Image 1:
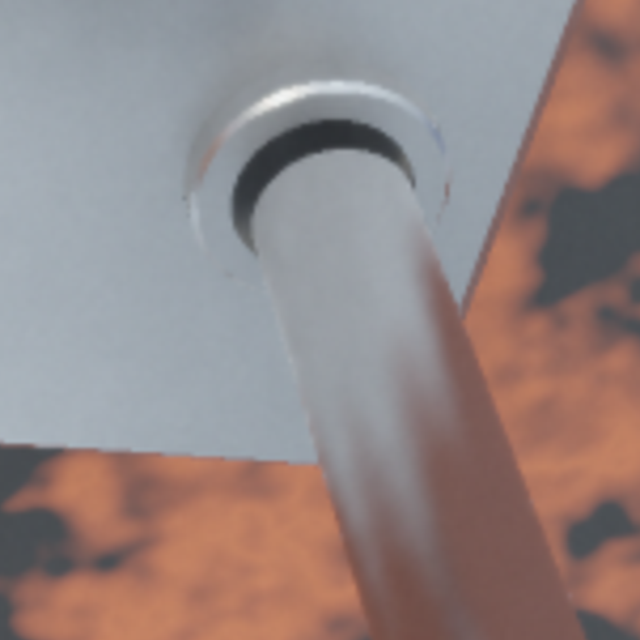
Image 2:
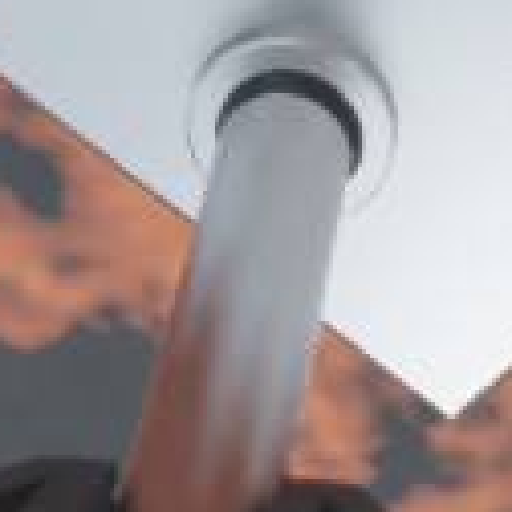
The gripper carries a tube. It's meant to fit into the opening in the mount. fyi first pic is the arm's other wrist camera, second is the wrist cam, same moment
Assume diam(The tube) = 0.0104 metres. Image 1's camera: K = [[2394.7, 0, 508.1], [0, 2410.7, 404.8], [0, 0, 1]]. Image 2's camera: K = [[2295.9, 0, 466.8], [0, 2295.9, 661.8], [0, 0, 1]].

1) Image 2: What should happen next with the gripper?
It's lined up and straight, so slide it straight in.
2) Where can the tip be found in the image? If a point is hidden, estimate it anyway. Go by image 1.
(334, 219)
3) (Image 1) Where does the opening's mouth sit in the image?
(323, 198)
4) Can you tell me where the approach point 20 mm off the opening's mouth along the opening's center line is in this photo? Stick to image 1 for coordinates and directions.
(393, 405)
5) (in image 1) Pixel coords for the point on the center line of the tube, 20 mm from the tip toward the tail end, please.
(406, 431)
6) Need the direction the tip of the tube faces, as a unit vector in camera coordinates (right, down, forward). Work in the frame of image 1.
[-0.25, -0.65, 0.72]
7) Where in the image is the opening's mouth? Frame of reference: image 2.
(289, 137)
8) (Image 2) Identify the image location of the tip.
(284, 154)
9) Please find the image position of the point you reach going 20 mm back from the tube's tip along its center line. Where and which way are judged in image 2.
(251, 294)
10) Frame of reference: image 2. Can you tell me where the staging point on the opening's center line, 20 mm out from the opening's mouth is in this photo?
(256, 275)
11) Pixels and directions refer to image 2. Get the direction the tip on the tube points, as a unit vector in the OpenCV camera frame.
[0.06, -0.67, 0.74]
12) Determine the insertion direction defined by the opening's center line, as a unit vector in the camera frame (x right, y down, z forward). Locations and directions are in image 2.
[0.06, -0.67, 0.74]
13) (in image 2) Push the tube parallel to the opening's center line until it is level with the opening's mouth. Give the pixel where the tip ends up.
(288, 139)
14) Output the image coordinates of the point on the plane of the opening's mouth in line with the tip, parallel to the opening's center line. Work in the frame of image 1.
(327, 197)
